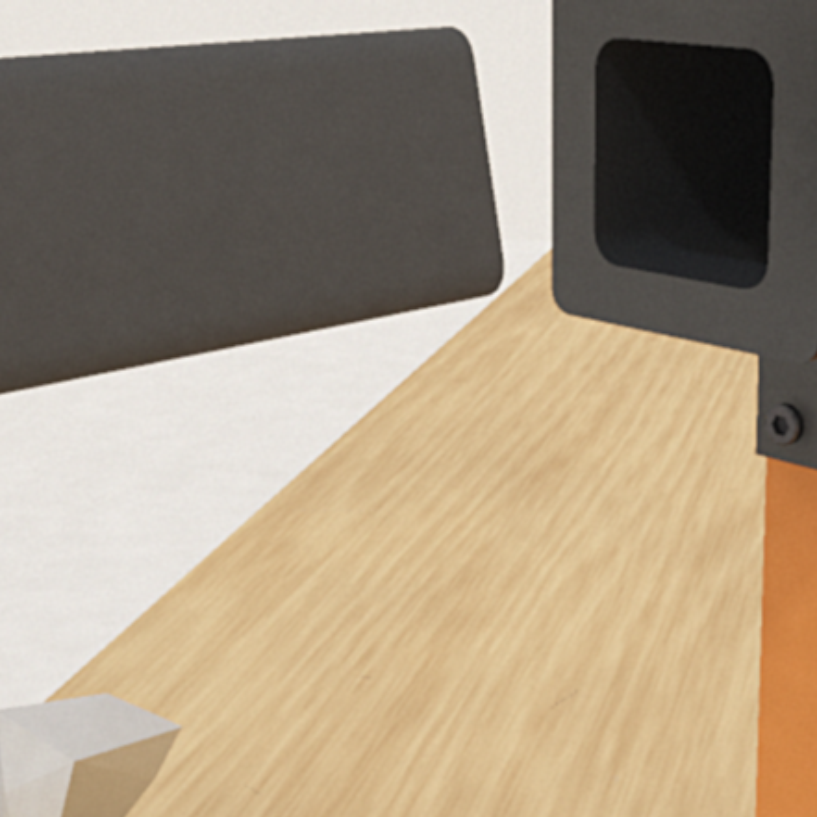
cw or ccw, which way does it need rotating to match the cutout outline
cw

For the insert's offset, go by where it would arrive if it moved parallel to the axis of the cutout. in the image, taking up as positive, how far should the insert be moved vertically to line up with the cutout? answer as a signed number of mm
-2.8 mm
